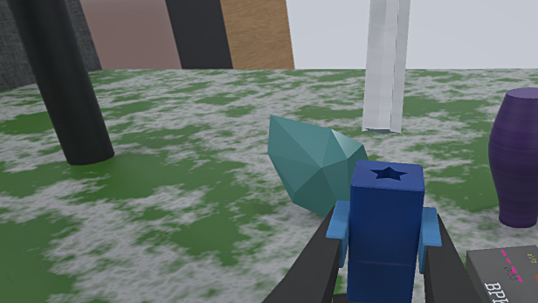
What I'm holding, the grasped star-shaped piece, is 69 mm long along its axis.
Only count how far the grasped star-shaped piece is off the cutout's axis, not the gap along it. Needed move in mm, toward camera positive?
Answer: -4.2 mm
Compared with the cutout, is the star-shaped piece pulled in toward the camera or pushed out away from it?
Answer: Pulled in
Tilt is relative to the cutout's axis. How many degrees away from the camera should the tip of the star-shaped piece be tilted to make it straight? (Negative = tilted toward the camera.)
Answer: 23°
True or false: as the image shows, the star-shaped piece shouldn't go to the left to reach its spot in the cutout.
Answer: True
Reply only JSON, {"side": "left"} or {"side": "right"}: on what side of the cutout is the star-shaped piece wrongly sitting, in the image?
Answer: {"side": "left"}
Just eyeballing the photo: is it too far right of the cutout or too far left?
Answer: It's too far left.
